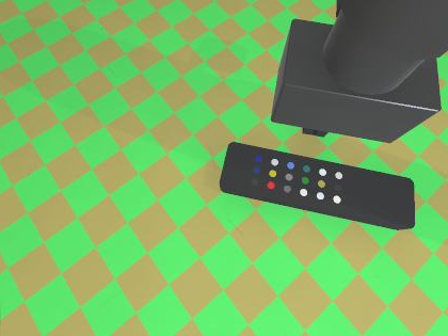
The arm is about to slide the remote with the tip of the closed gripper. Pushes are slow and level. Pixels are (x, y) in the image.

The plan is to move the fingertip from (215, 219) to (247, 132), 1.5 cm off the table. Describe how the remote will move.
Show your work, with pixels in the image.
In the image, it goes mostly up.
The center of mass is at (314, 185).
The push's line passes left of the center of mass.
Pushing up, left of the center of mass, turns it clockwise.
Answer: It slides, and turns clockwise by about 35° (seen from above).
